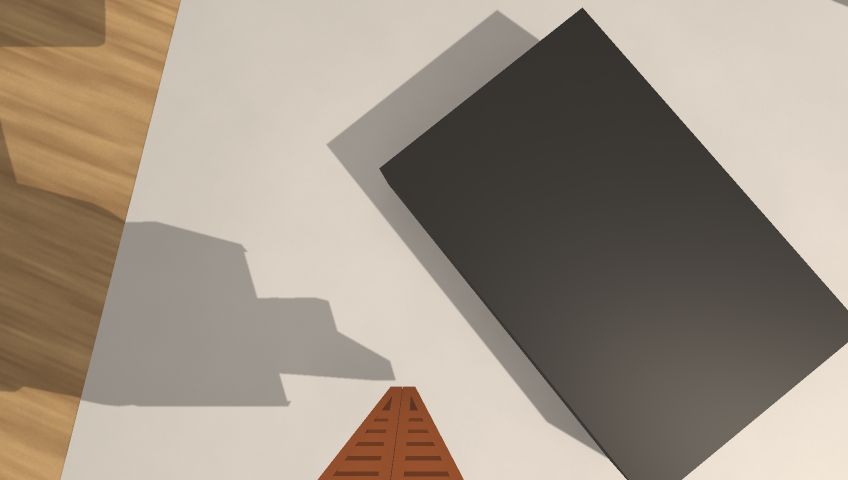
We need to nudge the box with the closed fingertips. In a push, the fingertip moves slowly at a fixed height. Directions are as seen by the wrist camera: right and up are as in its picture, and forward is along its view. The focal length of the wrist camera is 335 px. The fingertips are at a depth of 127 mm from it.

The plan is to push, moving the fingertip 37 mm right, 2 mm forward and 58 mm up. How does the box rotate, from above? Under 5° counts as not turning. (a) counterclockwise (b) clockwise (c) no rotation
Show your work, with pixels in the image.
The push goes from (403, 393) to (500, 240).
In the image, it goes mostly up.
The center of mass is at (596, 247).
The push's line passes left of the center of mass.
Pushing up, left of the center of mass, turns it clockwise.
Answer: b

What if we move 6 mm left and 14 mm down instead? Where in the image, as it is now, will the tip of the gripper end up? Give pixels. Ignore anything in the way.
(387, 431)
